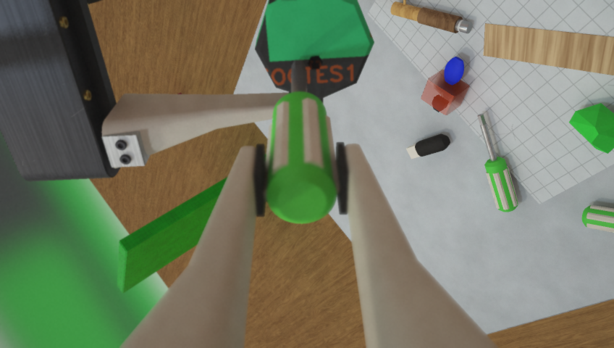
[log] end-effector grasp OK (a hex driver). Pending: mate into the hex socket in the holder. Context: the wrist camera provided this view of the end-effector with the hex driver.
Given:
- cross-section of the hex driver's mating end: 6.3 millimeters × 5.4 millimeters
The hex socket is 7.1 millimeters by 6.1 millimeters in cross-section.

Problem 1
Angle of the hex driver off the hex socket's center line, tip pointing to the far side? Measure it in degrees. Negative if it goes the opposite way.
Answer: 0
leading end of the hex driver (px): (298, 65)
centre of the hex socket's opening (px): (315, 62)
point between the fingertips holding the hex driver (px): (300, 163)
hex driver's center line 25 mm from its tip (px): (299, 87)
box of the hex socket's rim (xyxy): [308, 56, 322, 69]
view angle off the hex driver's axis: 21 degrees
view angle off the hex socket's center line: 21 degrees
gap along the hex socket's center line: 2.6 mm
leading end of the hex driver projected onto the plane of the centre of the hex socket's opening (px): (298, 63)
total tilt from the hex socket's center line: 0 degrees
